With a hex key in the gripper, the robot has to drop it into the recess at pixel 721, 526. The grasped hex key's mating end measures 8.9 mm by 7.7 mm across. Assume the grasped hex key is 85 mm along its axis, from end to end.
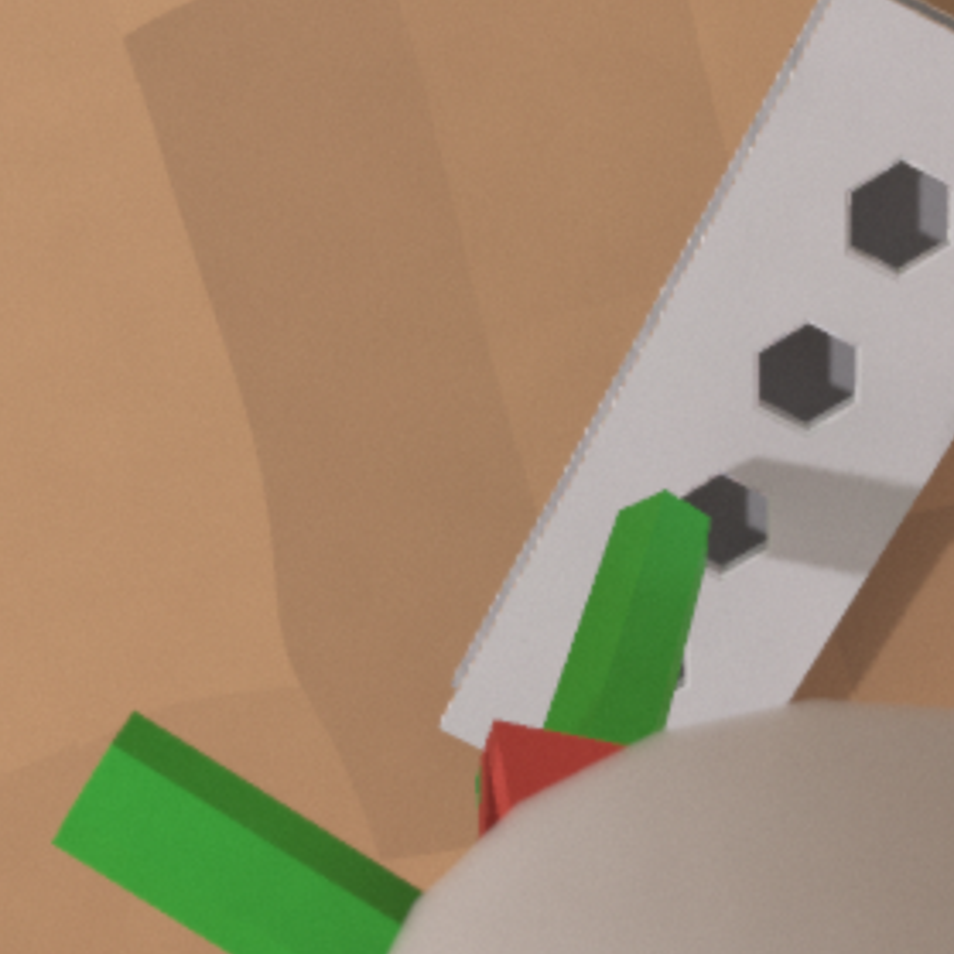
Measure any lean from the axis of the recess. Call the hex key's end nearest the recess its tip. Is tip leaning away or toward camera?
toward

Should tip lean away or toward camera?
away

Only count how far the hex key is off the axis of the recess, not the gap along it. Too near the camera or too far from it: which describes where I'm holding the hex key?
Too near the camera.

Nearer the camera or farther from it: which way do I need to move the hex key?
Farther from it.

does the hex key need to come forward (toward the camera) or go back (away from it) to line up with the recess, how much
back, 3 mm

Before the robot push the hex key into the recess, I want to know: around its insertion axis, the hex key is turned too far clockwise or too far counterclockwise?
Too far clockwise

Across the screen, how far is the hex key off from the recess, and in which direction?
5 mm to the left

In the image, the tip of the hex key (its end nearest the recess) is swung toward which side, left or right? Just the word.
right
